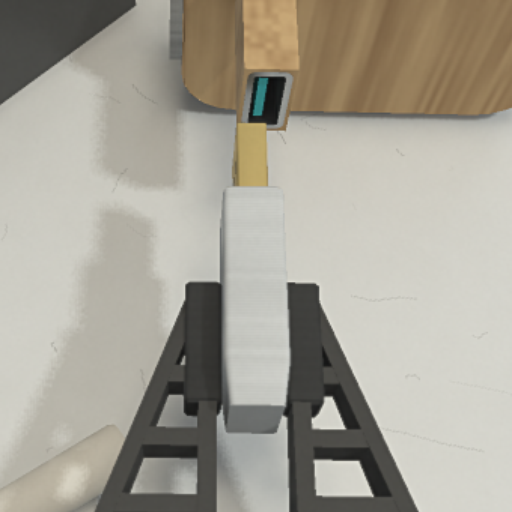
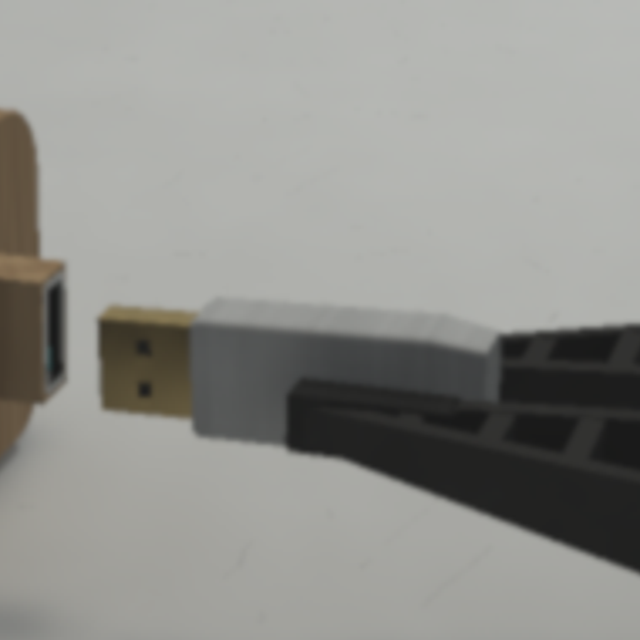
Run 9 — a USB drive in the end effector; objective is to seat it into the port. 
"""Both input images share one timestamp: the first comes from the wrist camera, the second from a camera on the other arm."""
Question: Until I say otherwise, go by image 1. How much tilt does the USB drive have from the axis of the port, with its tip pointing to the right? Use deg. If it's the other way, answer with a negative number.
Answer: 0.0

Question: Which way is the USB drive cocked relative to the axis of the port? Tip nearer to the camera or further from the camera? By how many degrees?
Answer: 1.6° further

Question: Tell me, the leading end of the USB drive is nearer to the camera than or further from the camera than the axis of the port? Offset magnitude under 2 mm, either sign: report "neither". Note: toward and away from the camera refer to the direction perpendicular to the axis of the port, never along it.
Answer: neither

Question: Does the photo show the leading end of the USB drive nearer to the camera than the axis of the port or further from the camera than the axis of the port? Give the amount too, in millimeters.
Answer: 1.0 mm further

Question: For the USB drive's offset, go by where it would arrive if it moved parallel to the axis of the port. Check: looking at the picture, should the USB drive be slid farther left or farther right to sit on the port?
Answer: Farther right

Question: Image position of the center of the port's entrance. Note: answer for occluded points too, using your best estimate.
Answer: [266, 101]

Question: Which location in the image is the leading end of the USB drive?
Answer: [248, 145]

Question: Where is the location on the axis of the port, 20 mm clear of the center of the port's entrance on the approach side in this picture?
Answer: [269, 211]

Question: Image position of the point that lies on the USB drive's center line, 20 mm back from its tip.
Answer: [250, 258]

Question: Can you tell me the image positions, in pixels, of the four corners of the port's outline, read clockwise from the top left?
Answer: [254, 75], [286, 76], [277, 124], [247, 124]

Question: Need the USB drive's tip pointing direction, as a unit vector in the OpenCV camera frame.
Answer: [0.02, -0.91, 0.42]

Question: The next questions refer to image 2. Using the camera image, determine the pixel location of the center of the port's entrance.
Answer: [54, 333]

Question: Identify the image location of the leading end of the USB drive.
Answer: [104, 357]

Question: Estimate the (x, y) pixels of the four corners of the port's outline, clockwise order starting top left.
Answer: [45, 291], [61, 278], [62, 373], [47, 387]

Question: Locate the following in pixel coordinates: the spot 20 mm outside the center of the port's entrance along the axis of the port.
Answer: [214, 351]

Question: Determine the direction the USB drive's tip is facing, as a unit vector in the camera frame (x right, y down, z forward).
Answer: [-0.87, -0.12, 0.48]

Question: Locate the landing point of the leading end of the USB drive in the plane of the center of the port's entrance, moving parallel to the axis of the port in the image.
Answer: [46, 351]

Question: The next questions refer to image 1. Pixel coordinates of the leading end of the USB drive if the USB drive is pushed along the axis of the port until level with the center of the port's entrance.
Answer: [247, 106]
